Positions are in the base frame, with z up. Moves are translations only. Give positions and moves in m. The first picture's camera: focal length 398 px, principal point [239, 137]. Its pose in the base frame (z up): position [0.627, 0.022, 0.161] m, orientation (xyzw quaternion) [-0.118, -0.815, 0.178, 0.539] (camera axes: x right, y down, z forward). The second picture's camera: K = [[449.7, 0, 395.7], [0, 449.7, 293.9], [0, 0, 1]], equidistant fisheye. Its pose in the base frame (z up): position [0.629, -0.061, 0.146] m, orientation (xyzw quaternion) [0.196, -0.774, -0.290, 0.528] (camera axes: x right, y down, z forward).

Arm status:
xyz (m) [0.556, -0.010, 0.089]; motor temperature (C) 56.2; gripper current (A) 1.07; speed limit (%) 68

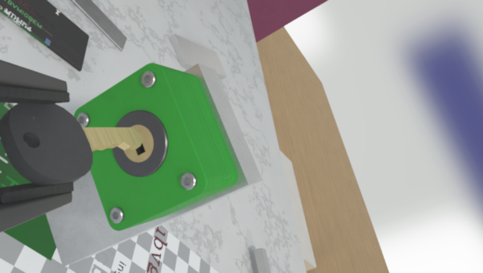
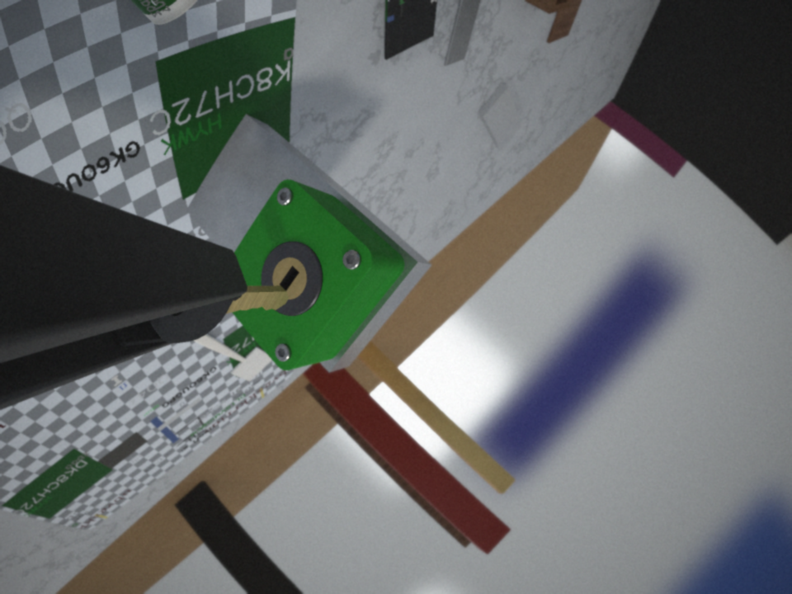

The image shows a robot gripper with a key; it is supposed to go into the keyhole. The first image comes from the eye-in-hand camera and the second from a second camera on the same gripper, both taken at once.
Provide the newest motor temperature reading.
56.2 C
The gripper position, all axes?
[0.556, -0.010, 0.089]
